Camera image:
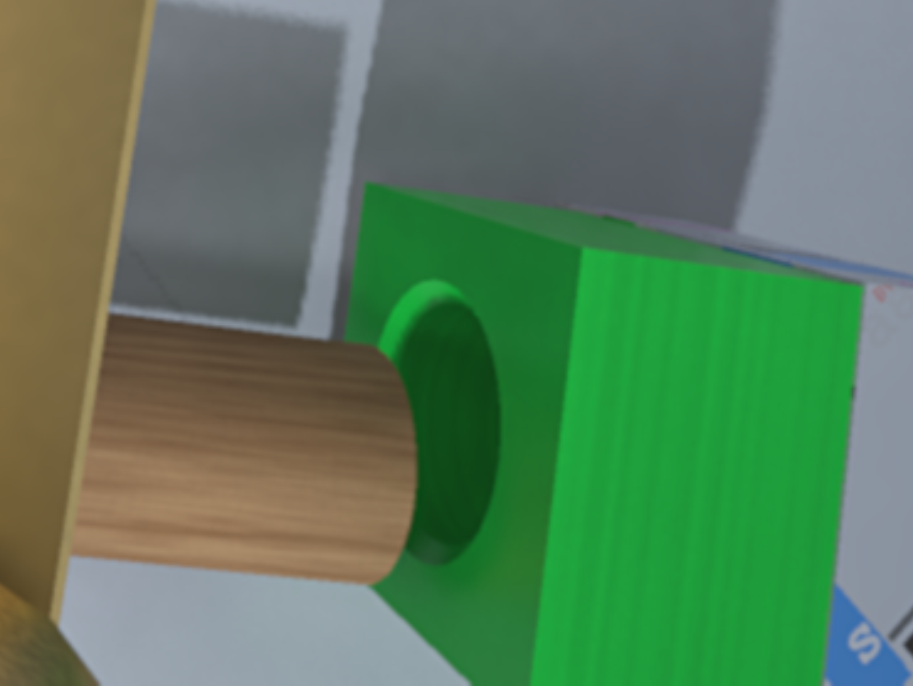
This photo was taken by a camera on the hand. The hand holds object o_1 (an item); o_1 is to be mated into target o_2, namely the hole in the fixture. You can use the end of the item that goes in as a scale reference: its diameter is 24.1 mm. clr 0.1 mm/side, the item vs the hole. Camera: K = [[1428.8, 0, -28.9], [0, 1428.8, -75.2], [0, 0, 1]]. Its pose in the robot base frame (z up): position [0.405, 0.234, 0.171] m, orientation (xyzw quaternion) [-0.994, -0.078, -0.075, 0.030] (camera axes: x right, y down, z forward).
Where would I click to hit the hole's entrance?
[429, 418]

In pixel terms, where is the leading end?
[362, 461]

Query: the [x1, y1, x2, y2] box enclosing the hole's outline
[377, 299, 489, 544]

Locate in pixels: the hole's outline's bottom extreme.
[428, 543]

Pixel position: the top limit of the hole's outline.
[430, 299]

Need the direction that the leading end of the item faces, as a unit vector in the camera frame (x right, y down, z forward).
[0.98, 0.16, 0.14]

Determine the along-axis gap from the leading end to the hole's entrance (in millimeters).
5.0 mm

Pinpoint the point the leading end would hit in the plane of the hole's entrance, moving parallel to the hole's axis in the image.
[406, 466]

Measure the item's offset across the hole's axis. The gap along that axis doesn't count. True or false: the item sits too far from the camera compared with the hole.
True

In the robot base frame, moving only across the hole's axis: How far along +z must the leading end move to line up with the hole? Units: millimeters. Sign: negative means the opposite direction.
3.6

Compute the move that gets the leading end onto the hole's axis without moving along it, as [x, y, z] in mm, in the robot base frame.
[0.0, 6.1, 3.6]

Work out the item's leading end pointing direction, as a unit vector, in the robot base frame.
[1.00, 0.00, 0.00]

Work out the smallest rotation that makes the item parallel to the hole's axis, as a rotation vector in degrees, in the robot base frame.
[0, 0, 0]
